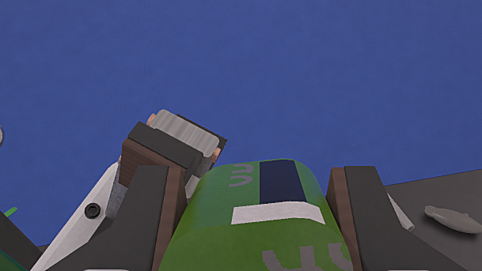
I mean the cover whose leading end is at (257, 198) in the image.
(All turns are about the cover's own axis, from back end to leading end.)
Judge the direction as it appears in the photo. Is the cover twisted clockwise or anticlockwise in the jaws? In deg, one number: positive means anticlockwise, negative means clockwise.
+7
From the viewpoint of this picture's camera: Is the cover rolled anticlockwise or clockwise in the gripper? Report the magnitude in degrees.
anticlockwise, 7 degrees
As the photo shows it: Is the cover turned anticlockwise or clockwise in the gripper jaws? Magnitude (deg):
anticlockwise, 7 degrees
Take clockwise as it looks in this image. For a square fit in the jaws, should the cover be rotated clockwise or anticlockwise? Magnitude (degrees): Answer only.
clockwise, 7 degrees
